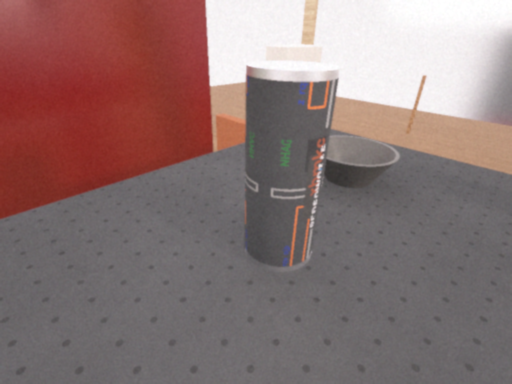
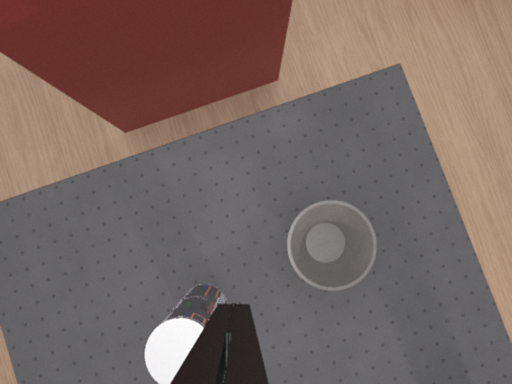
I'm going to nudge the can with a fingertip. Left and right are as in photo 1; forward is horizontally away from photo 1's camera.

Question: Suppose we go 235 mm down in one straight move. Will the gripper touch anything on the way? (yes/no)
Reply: no
